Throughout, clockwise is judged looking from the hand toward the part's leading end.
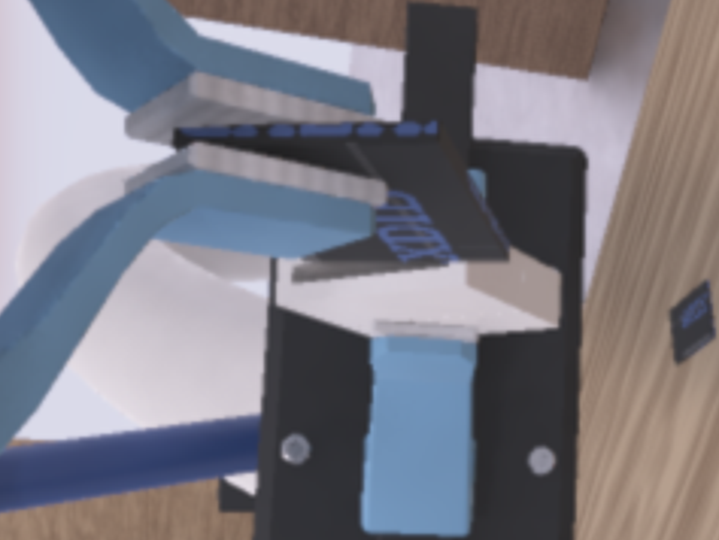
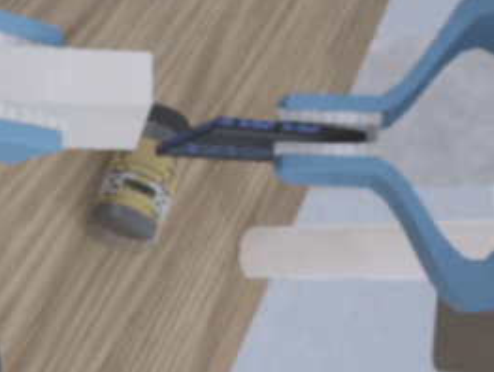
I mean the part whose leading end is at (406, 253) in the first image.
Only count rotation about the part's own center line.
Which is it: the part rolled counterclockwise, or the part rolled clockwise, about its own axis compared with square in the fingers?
clockwise
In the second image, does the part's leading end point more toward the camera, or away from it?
toward
